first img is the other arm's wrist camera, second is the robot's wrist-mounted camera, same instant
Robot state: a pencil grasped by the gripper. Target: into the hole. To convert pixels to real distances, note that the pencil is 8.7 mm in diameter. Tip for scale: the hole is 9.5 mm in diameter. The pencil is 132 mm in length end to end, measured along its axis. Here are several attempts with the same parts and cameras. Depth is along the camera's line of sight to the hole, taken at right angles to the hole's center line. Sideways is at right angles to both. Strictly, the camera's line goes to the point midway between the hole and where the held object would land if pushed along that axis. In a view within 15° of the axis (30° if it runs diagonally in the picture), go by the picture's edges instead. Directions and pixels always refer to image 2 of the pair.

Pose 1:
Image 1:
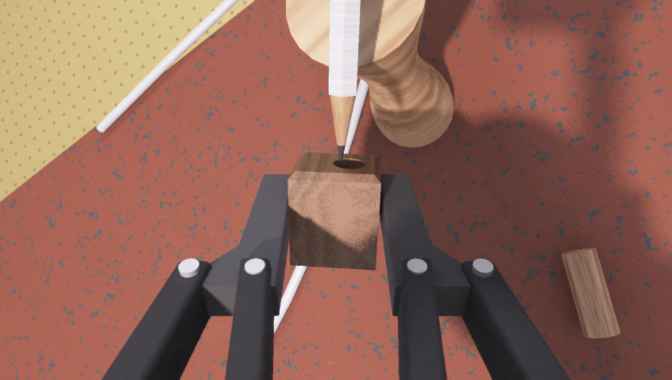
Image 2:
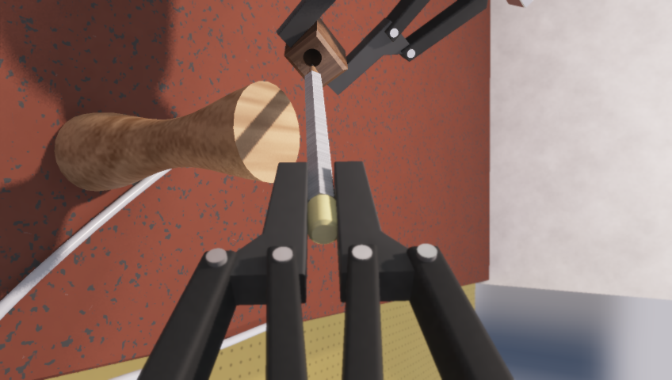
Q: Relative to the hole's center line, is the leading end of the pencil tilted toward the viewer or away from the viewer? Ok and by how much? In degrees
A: 2° away
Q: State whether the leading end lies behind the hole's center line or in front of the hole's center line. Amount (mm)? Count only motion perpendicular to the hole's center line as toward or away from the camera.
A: 3.6 mm behind
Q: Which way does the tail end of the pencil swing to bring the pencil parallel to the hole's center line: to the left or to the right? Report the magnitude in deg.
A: 2° left
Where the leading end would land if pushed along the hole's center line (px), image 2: [312, 64]

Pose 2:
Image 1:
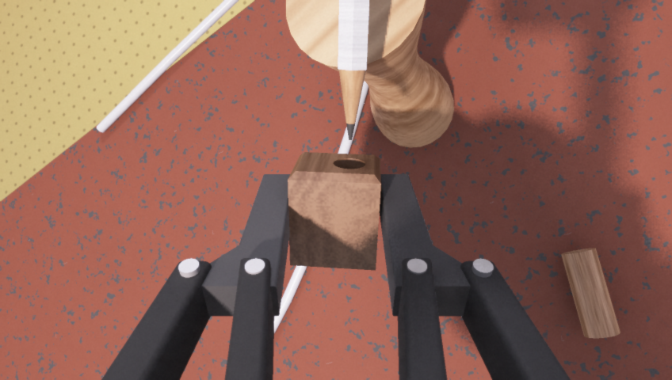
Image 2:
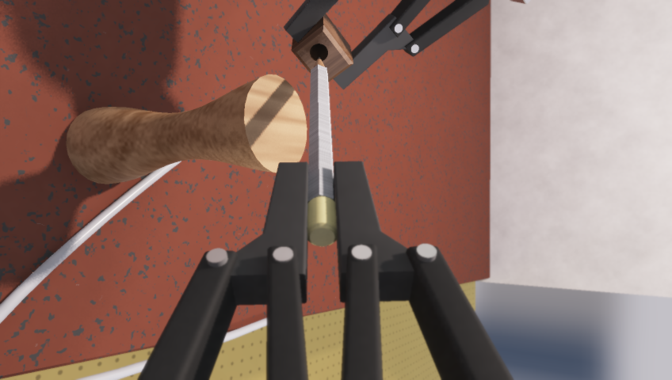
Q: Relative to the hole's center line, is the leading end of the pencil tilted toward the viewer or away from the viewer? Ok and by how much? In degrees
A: 0°
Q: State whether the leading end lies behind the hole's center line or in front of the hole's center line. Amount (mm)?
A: 0.0 mm
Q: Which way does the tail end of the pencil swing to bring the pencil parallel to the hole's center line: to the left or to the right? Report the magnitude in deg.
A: 0°
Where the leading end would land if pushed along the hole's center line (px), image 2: [318, 52]

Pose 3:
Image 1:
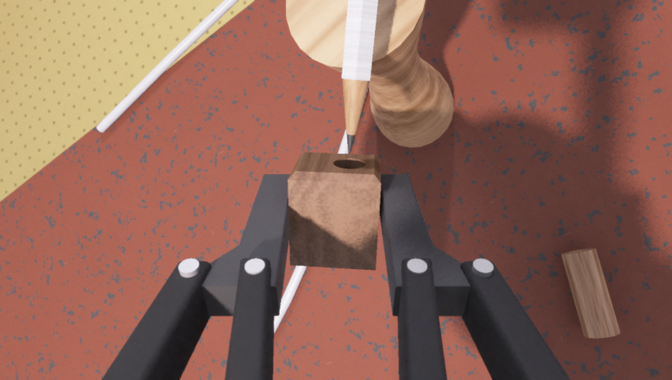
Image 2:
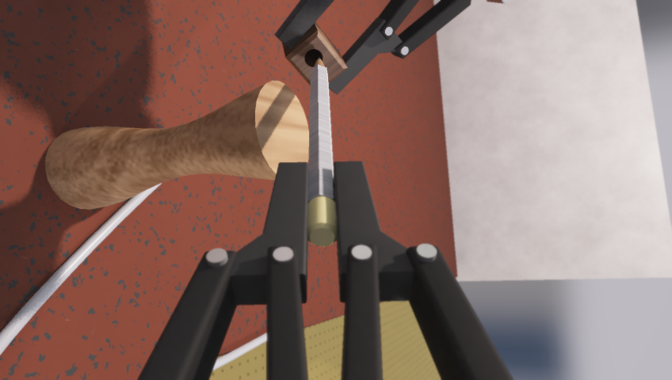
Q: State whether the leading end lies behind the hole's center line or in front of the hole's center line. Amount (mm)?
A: 0.8 mm in front
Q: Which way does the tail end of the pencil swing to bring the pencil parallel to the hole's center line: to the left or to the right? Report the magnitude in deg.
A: 8° right
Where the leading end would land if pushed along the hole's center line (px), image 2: [317, 54]

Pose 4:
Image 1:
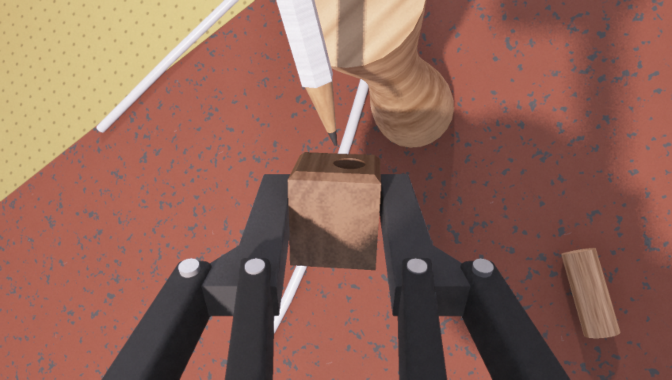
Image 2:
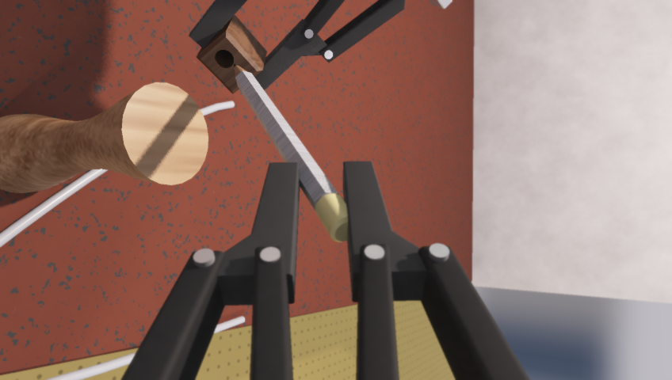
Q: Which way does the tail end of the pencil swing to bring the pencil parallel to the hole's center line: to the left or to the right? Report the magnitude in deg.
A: 19° left
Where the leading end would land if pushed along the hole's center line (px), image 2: [236, 59]
